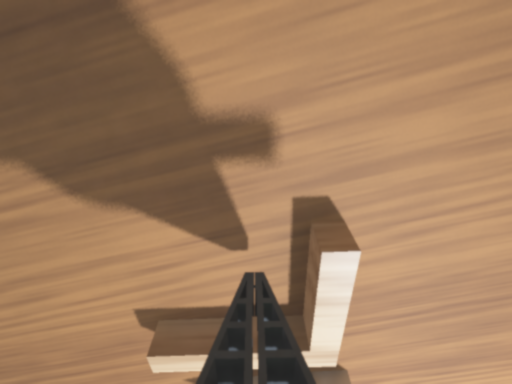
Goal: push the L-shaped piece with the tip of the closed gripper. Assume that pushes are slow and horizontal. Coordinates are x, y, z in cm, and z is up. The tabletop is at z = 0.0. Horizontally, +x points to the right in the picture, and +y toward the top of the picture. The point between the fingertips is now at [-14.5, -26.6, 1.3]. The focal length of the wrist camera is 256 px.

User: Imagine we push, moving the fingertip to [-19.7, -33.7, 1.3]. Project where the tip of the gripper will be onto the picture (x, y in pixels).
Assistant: [160, 368]

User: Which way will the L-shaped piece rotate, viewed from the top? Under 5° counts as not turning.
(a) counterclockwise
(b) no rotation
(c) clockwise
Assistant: a

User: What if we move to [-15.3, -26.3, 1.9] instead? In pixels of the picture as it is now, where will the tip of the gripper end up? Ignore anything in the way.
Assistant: [233, 283]

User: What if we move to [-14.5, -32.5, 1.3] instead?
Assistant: [254, 356]
